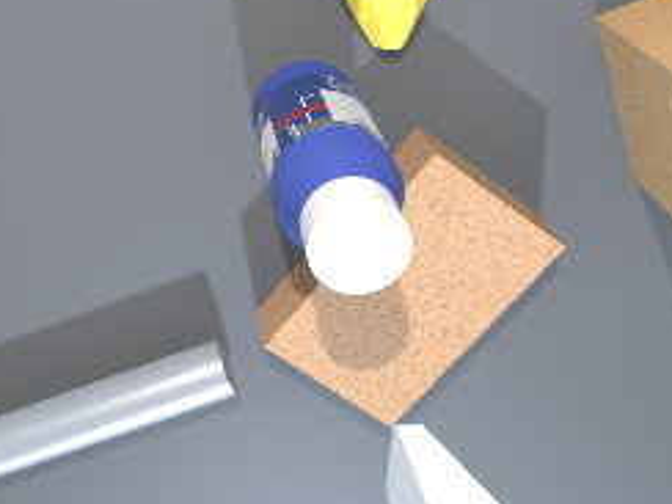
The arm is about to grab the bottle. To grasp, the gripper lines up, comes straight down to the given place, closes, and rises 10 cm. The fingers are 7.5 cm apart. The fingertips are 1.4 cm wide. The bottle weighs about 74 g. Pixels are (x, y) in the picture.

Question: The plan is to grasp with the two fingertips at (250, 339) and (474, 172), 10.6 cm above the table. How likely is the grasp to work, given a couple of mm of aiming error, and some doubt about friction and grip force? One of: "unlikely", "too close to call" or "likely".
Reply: too close to call
